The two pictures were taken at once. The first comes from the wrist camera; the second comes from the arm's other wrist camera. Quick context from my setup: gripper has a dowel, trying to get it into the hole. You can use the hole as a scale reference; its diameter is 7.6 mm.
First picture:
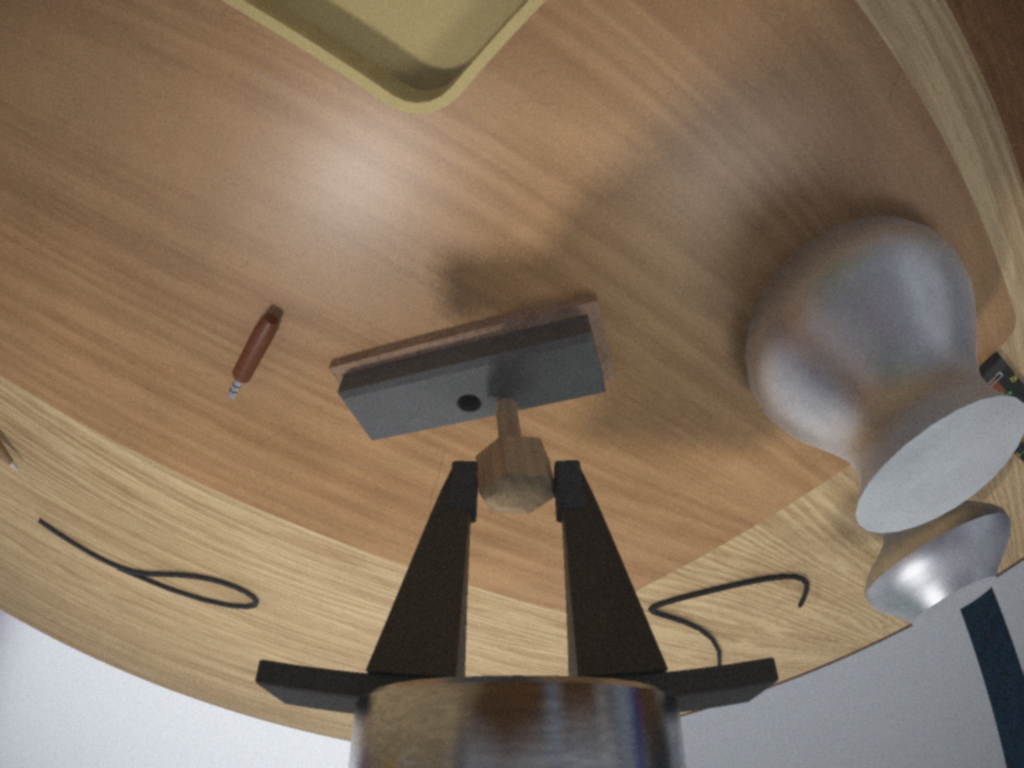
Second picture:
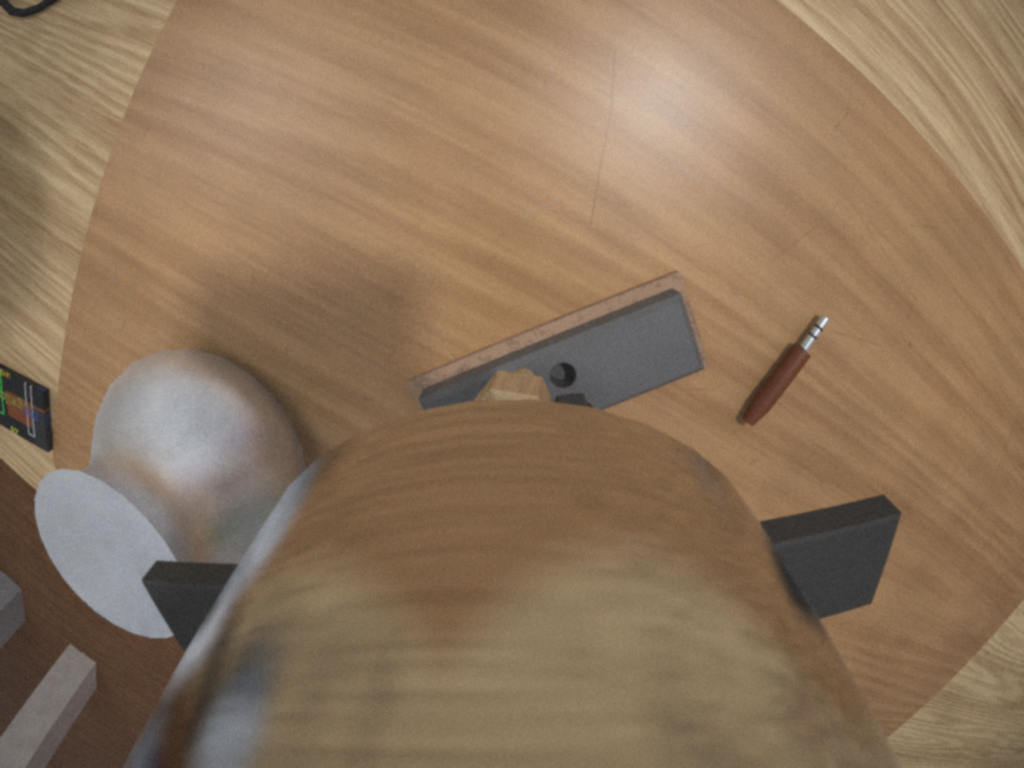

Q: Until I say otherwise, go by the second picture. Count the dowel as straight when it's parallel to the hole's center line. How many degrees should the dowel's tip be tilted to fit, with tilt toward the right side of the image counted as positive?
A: -6°
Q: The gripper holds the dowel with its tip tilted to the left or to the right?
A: The tip is tilted to the right.
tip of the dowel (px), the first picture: x=505, y=405
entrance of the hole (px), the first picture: x=469, y=403
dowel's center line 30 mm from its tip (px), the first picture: x=516, y=482
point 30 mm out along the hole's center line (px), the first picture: x=463, y=481
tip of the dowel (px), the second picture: x=523, y=379
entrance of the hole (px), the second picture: x=563, y=375
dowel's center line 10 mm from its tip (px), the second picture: x=519, y=392
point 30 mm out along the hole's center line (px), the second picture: x=574, y=417
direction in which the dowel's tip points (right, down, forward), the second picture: [0.11, -0.35, 0.93]
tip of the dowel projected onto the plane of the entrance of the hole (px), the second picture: x=523, y=378
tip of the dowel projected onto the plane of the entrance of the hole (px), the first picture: x=505, y=404
